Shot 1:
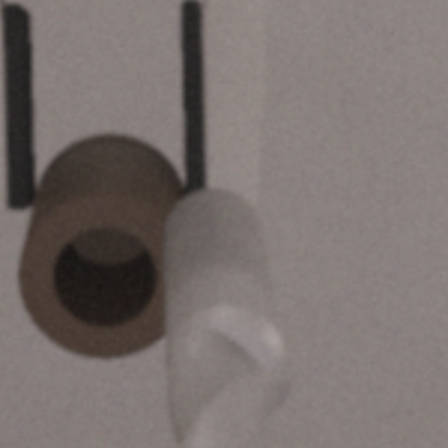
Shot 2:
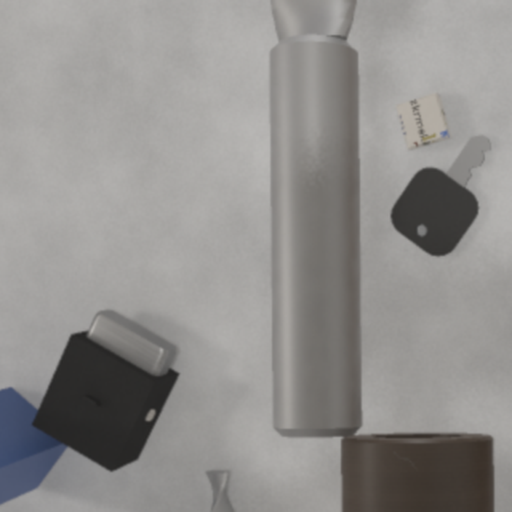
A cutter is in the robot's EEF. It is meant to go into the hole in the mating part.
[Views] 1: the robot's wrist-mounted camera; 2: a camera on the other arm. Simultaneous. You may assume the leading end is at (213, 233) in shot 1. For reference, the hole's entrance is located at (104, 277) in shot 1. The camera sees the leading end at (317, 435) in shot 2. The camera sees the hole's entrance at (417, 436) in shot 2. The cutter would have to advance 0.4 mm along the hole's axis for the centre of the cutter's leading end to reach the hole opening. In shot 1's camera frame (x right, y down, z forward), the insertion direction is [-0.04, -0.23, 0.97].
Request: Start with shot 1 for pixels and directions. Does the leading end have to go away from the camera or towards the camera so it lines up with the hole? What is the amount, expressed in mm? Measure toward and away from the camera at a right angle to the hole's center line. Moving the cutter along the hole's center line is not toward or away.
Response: 5 mm away
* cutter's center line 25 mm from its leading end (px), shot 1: (219, 295)
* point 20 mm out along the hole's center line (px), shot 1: (100, 329)
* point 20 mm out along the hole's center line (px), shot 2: (415, 281)
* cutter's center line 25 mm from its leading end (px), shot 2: (315, 235)
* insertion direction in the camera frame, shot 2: [0.01, 1.00, 0.00]
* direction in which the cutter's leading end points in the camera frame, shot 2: [0.01, 1.00, 0.00]
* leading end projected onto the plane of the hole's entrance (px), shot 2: (317, 438)
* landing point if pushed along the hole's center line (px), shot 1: (213, 232)
